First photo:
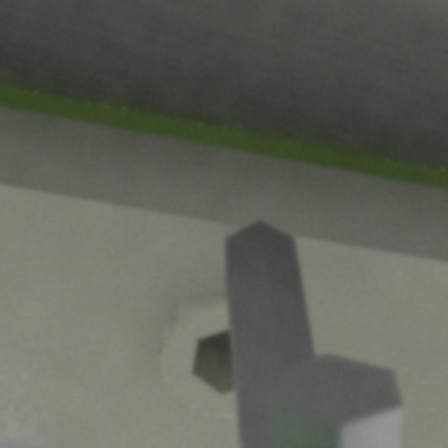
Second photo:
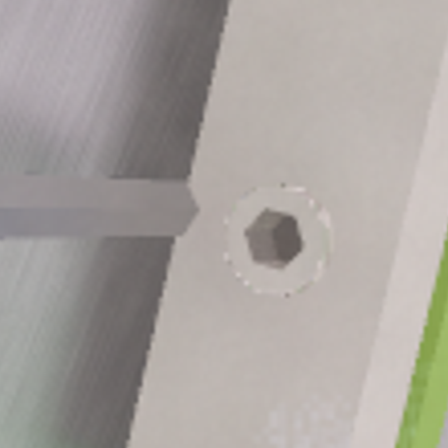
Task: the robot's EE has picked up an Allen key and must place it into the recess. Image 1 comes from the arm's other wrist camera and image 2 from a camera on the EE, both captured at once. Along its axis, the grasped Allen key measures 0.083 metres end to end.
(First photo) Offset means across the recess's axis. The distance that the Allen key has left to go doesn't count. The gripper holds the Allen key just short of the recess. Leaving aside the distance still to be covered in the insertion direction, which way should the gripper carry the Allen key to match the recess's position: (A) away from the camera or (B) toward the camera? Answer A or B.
A
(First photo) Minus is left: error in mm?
4.8 mm
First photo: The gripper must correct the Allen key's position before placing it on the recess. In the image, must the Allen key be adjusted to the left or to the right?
To the left
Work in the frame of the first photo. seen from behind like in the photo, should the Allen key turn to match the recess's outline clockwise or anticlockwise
clockwise
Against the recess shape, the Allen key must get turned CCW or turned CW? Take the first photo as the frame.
CW
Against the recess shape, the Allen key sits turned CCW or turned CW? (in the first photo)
CCW
